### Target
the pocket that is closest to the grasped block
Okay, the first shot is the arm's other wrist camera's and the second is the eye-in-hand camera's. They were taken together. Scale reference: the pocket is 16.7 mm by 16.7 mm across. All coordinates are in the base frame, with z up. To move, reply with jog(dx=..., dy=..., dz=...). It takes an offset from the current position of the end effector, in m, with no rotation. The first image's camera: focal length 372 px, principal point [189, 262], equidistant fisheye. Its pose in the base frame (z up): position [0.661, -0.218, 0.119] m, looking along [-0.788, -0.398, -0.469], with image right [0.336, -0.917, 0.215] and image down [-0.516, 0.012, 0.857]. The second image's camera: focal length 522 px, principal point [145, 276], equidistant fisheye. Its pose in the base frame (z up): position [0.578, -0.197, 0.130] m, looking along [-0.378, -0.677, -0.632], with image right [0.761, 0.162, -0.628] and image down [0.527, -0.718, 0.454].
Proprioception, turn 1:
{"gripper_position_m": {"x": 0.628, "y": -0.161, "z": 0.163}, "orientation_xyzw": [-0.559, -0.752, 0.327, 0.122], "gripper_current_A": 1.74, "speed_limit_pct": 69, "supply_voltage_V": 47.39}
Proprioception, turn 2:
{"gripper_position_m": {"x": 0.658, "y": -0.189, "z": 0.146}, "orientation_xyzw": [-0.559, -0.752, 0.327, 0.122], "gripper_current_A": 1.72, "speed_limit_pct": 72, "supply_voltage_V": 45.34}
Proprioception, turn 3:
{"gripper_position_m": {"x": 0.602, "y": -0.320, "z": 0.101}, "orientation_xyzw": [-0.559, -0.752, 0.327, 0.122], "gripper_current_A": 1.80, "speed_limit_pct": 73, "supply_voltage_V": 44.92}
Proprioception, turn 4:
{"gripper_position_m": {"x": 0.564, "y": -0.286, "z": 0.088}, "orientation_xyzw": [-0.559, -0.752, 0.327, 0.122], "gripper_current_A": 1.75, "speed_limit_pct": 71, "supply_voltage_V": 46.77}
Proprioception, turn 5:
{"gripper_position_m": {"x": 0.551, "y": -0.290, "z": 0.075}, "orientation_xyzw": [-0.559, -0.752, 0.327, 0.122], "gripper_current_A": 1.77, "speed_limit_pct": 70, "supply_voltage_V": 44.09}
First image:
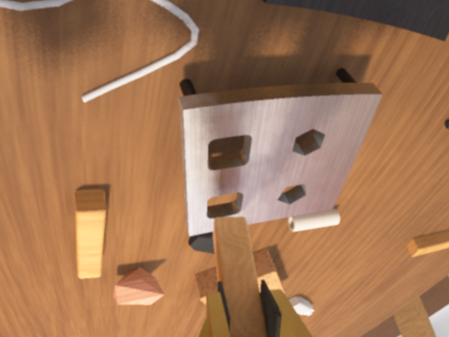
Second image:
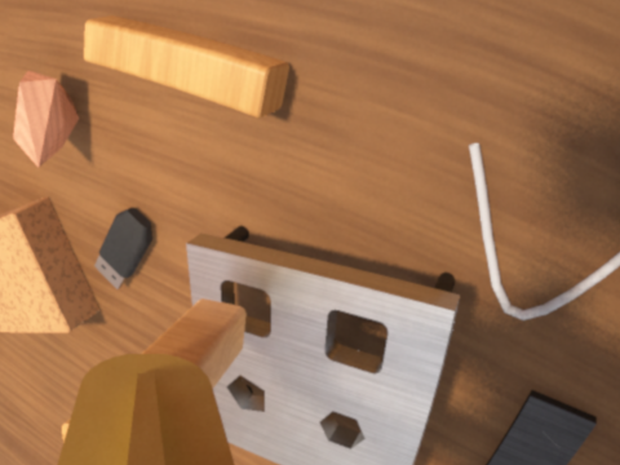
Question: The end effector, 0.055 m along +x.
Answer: jog(dx=0.055, dy=0.000, dz=0.000)

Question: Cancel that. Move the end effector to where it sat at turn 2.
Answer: jog(dx=0.107, dy=0.101, dz=0.071)

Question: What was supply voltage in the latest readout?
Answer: 44.09 V

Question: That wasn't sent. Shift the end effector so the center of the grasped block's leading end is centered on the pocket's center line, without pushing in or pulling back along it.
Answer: jog(dx=0.002, dy=0.000, dz=0.000)
